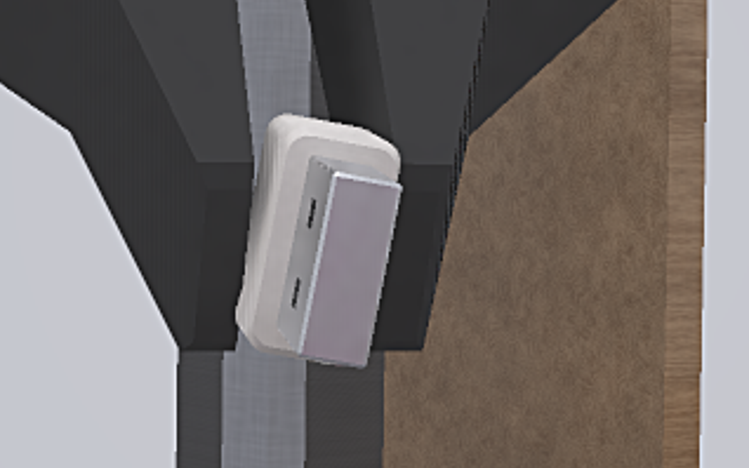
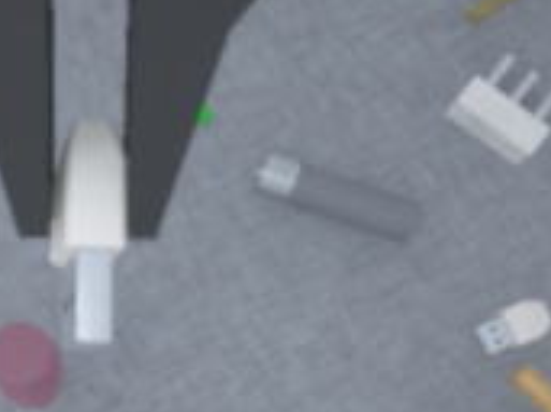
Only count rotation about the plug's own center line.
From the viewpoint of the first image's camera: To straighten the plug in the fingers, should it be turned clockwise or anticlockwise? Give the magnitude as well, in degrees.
10° anticlockwise
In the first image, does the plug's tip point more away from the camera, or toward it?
Toward
